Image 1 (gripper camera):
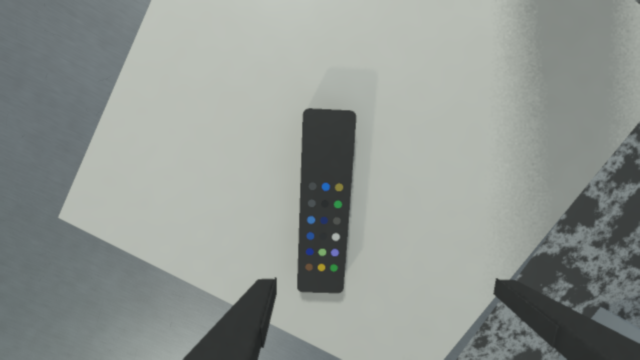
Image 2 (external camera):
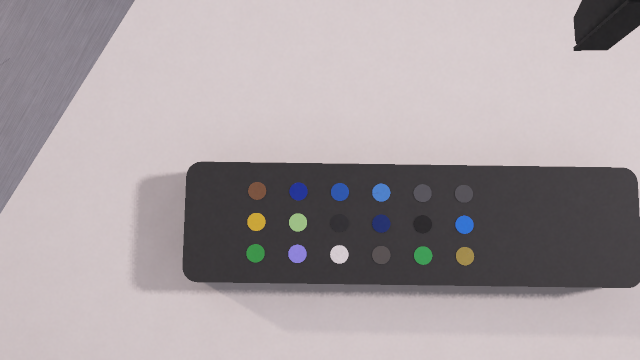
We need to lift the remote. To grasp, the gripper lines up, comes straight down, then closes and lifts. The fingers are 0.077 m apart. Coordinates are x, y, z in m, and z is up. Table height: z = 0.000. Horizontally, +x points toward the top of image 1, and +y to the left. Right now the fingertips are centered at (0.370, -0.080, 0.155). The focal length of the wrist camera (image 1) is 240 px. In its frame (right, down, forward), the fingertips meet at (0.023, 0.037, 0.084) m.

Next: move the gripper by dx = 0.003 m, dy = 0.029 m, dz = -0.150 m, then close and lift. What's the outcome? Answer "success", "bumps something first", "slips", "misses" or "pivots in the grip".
success
